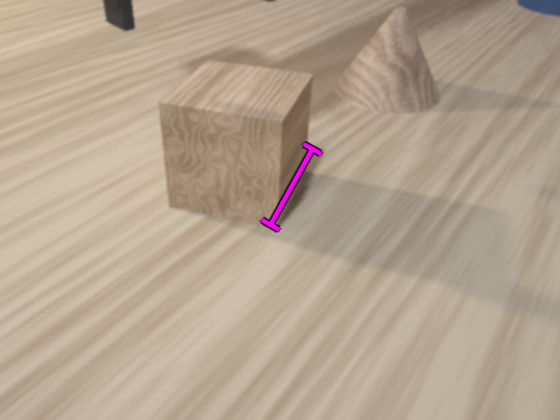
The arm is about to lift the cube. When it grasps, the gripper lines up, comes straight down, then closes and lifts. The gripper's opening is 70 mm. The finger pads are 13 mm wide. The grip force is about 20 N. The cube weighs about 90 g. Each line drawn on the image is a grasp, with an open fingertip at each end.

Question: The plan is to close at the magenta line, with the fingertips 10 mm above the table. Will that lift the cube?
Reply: Yes
